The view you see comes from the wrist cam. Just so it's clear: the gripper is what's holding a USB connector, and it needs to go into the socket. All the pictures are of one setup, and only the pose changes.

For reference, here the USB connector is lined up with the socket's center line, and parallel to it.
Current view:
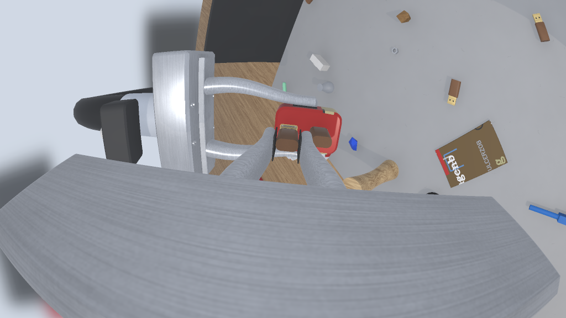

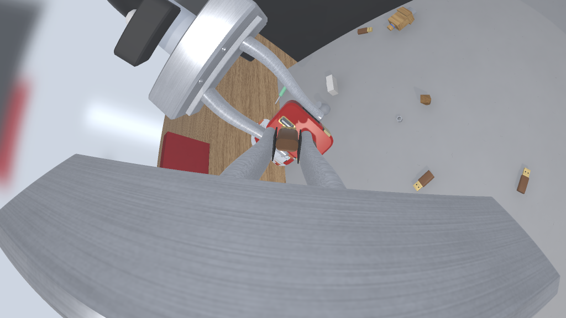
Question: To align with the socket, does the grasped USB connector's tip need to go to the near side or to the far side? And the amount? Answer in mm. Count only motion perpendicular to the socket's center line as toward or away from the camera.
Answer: 2 mm to the near side

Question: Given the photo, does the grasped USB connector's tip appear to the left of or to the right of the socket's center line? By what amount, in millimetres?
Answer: 2 mm right

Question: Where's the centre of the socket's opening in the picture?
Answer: (286, 123)

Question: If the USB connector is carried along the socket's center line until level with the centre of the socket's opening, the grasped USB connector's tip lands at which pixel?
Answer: (289, 125)
